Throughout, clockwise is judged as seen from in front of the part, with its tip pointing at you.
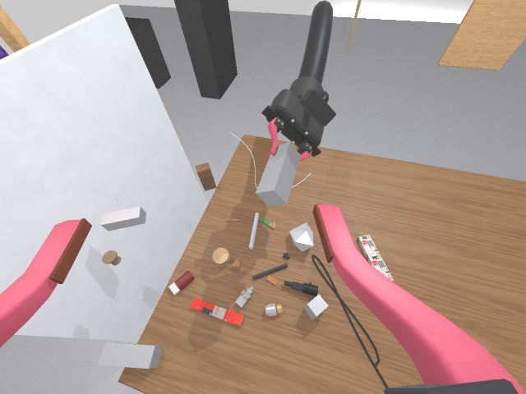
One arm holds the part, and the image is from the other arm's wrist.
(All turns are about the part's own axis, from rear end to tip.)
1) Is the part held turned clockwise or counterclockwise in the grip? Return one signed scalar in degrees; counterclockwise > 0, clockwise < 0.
-17
